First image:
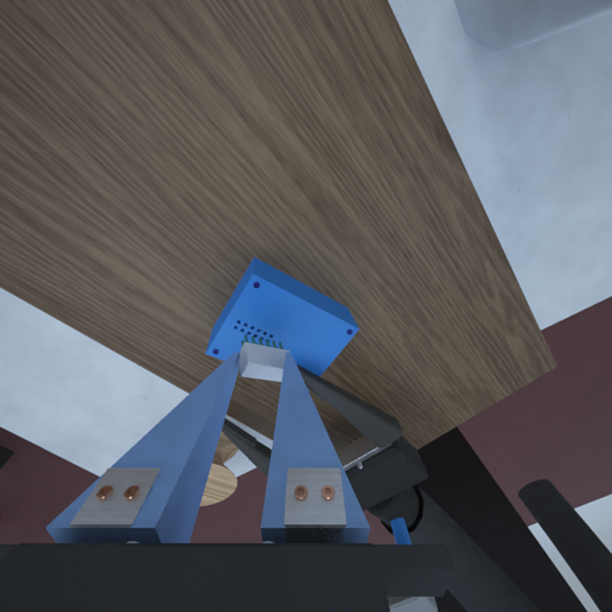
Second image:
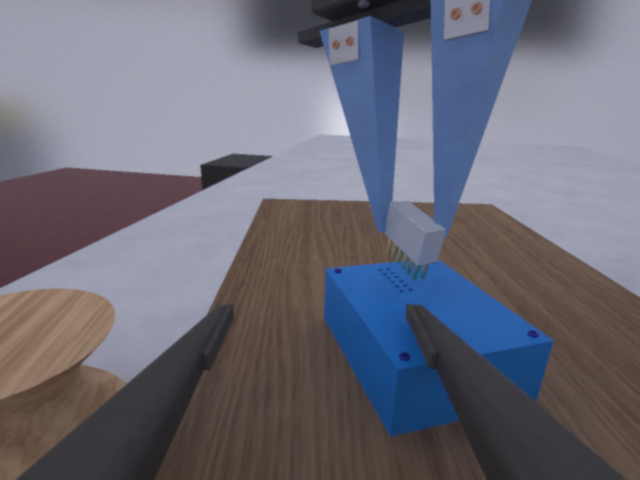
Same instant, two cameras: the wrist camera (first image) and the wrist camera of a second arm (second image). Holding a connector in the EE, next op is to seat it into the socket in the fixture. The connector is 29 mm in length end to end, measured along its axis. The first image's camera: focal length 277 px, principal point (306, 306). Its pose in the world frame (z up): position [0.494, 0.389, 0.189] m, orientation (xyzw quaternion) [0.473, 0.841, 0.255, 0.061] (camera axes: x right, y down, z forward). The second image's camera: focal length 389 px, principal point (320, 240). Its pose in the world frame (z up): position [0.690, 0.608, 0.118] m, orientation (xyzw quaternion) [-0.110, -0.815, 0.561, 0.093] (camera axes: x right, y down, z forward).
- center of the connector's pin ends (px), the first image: (261, 341)
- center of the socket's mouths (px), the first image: (253, 332)
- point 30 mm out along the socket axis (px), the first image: (252, 359)
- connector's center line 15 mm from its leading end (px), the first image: (265, 357)
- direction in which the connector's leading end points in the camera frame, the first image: [-0.29, -0.54, 0.79]
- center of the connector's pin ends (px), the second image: (404, 264)
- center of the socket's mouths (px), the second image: (394, 279)
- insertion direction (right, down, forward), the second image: [-0.03, 0.93, 0.35]
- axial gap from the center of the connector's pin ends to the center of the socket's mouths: 10.7 mm
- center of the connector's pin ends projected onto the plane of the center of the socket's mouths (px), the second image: (402, 283)
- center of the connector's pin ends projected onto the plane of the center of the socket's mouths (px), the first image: (261, 332)
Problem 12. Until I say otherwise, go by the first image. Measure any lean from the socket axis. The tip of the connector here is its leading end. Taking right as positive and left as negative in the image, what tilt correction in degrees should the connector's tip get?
9°
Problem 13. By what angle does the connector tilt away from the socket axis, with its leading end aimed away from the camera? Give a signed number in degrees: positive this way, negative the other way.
-4
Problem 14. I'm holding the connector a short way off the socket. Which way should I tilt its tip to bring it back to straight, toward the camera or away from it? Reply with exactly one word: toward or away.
away
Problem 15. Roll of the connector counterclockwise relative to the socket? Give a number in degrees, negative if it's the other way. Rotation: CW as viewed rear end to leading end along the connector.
6
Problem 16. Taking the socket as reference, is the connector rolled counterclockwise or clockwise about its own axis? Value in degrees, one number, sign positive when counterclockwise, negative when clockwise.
6
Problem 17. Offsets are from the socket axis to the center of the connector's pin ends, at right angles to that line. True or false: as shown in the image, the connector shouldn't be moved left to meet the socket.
False
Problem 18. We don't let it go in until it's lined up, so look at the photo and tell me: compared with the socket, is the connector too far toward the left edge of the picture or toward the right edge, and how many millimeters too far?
Toward the right edge, 5.4 mm
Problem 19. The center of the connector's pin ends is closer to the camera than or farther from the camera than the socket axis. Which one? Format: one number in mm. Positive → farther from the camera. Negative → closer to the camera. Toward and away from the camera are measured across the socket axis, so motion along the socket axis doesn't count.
0.6
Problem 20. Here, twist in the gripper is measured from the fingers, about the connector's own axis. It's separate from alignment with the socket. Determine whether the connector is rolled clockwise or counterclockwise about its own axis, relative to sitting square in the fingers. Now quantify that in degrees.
29 deg clockwise
